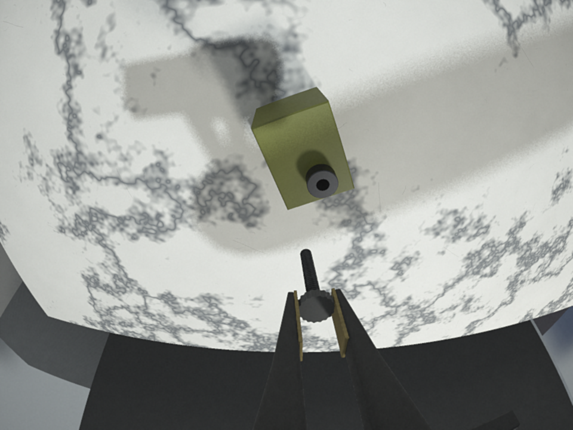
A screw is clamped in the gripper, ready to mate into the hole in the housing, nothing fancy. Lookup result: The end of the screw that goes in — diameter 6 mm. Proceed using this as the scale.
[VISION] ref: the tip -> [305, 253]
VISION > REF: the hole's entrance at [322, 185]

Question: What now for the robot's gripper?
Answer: Swing the screw's rear end 2.9° to the left and 10.5° further from the camera, pivoting on its tip. Move the screw 15 mm to the right and 22 mm nearer to the camera. Then push it straight in.
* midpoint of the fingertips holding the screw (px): [313, 299]
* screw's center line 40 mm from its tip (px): [316, 308]
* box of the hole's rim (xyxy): [316, 178, 329, 190]
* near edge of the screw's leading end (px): [304, 248]
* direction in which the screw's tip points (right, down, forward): [-0.04, -0.41, 0.91]
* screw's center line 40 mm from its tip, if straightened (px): [314, 321]
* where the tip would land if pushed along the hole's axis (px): [301, 223]
